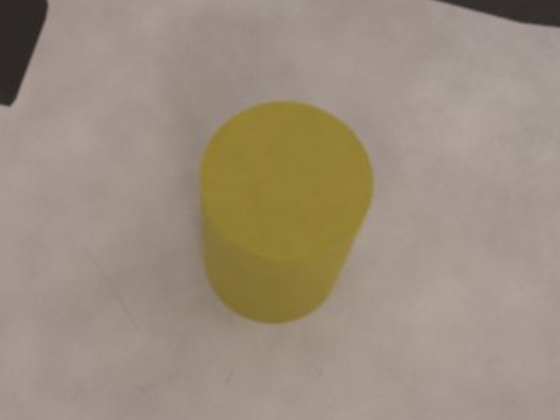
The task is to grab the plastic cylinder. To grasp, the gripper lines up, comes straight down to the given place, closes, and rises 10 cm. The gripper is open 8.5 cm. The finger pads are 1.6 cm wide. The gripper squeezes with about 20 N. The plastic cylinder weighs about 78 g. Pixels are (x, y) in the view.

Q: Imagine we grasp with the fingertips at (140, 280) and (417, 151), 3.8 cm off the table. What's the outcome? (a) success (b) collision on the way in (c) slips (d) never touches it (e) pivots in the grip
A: a
